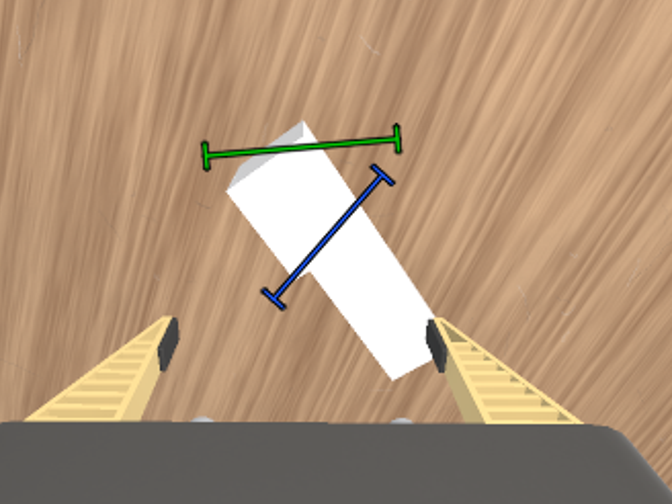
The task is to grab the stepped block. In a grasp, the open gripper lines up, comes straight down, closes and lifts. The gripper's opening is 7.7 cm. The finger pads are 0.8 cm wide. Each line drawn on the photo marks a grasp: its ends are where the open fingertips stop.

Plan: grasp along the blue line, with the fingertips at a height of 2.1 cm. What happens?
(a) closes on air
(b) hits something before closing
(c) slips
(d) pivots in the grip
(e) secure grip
c
